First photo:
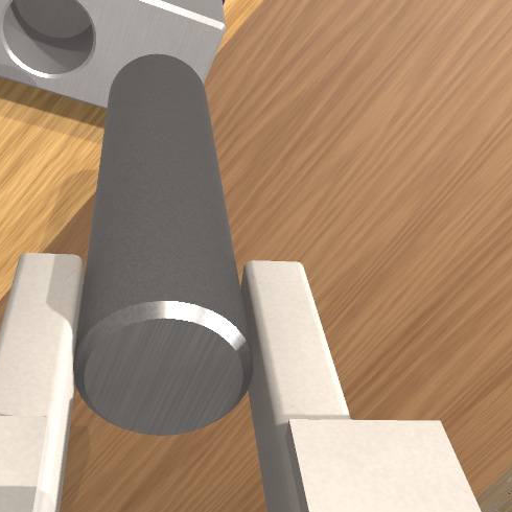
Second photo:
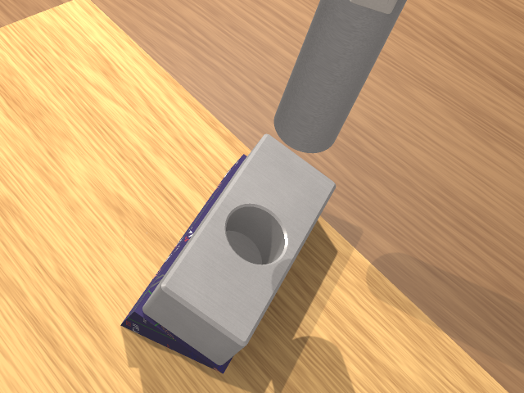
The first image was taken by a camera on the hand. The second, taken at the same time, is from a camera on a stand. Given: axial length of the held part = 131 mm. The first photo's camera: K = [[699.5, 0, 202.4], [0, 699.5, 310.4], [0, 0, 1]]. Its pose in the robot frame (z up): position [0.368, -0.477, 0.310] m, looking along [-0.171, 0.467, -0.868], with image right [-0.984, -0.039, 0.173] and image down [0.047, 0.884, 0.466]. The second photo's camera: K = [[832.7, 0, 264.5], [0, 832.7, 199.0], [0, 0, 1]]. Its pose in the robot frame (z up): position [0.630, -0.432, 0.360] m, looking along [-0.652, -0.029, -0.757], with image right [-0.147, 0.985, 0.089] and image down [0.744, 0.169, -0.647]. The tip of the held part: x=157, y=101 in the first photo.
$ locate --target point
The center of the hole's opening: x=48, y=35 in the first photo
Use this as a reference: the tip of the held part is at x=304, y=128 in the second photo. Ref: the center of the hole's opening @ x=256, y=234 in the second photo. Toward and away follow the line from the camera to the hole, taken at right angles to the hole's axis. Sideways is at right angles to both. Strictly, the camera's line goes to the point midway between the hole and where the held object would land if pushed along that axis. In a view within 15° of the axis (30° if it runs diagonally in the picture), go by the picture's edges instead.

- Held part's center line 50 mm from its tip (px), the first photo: x=159, y=171
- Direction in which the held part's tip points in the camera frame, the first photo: [-0.06, -0.60, 0.79]
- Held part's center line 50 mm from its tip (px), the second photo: x=335, y=59
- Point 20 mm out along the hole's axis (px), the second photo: x=273, y=215
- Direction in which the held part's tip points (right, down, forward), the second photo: [-0.23, 0.53, 0.82]
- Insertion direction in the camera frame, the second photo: [-0.41, 0.46, 0.78]
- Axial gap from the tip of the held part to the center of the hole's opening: 42 mm
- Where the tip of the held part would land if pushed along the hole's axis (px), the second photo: x=268, y=171
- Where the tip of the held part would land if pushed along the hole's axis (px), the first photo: x=157, y=38
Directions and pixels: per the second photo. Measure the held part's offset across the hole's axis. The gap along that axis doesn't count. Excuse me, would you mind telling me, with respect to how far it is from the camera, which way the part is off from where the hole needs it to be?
Too far from the camera
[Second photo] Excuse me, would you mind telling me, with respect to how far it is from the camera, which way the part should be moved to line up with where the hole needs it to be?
Nearer the camera
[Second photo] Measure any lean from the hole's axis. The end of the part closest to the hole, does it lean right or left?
It leans right.
